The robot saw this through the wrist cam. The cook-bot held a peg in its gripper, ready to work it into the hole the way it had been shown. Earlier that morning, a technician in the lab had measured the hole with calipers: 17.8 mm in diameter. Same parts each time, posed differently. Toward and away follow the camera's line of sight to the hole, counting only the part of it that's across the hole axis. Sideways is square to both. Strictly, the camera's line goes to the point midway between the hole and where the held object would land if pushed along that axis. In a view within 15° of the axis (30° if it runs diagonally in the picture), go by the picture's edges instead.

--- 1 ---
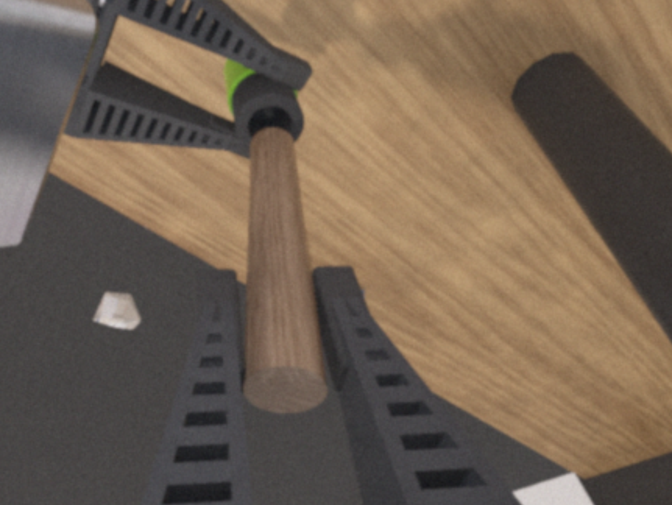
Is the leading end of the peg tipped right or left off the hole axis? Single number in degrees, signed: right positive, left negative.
+6
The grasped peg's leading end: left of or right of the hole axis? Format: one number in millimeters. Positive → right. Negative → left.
-1.2
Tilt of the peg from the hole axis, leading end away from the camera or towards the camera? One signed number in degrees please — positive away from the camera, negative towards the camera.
+4
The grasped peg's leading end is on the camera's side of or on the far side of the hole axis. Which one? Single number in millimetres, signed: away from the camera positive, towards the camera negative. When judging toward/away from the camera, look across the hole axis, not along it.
+4.6
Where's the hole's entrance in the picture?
[269, 125]
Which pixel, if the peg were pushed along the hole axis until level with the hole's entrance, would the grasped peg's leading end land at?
[269, 136]
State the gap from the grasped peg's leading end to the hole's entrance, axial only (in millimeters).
7.8

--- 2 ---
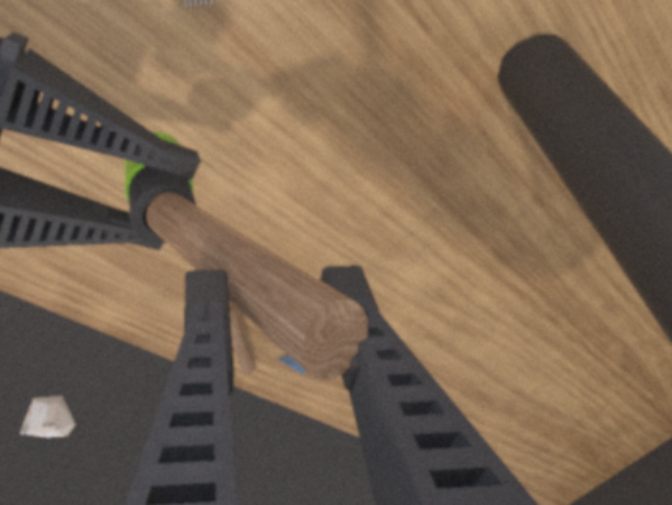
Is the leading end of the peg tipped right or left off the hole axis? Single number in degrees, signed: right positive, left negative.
-17
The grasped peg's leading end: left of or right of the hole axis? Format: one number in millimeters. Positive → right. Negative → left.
+1.4
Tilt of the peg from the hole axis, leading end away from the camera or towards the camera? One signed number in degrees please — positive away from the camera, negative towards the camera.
+13
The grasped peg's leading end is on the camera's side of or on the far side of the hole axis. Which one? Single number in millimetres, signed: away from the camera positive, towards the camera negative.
-4.7
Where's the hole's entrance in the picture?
[164, 216]
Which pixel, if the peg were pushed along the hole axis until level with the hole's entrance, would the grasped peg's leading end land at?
[166, 206]
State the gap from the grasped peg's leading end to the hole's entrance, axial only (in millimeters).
5.6

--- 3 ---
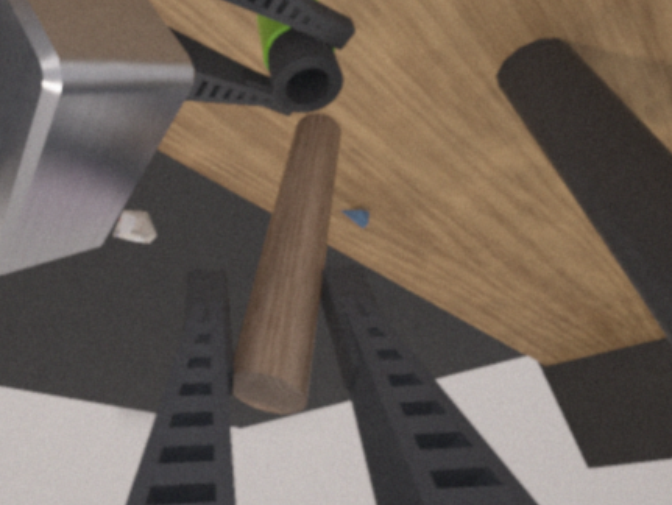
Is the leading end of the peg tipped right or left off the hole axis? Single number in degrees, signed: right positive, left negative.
+14
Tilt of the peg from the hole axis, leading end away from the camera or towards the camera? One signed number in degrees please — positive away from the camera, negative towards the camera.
+13
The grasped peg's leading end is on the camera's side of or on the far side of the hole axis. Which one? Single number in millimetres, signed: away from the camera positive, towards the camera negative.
+6.1
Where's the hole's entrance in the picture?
[308, 87]
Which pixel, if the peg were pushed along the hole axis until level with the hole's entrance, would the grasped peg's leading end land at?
[308, 99]
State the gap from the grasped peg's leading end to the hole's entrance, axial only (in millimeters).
19.5

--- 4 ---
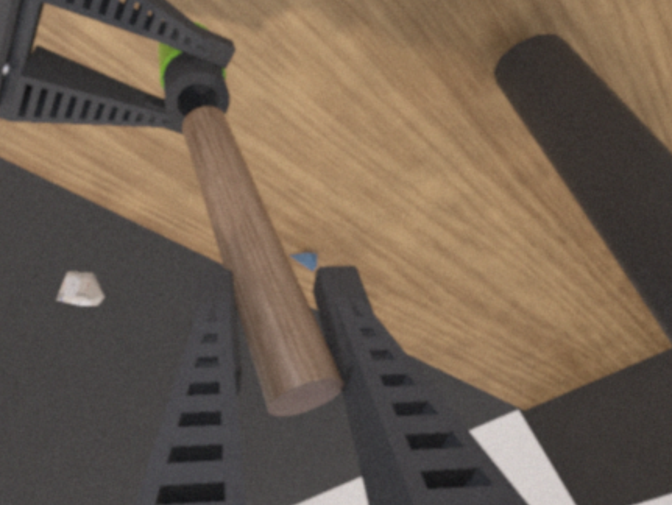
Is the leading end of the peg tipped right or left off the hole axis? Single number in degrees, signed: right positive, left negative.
-6
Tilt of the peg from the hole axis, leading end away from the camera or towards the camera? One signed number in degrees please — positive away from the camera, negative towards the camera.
-5
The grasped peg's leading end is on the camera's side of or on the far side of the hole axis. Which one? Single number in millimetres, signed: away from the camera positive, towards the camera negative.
-5.3
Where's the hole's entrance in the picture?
[197, 102]
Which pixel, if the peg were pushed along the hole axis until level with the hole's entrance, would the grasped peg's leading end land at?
[197, 91]
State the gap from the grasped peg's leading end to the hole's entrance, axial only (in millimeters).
26.3

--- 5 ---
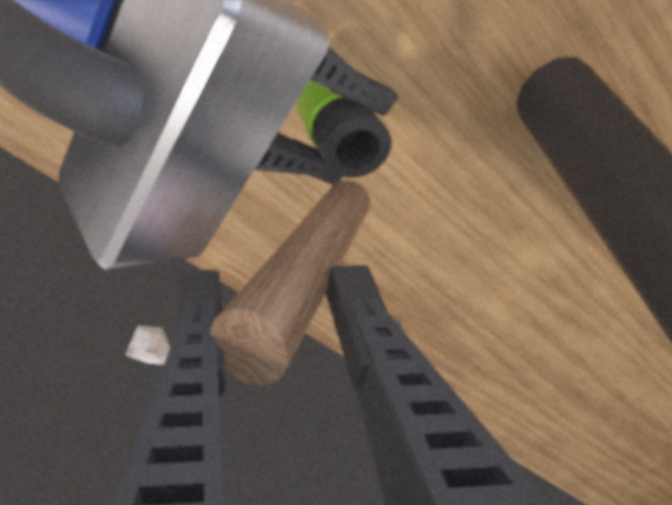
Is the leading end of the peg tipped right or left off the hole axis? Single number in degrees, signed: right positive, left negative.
+17
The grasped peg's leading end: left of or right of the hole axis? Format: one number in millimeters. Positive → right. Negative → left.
-13.2
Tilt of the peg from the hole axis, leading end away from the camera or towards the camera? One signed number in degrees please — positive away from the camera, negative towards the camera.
+29
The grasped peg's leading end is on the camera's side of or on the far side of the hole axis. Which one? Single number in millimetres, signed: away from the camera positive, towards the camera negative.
+9.1
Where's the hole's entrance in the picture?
[358, 149]
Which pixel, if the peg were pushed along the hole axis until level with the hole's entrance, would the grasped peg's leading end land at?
[337, 180]
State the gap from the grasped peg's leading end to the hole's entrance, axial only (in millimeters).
14.6
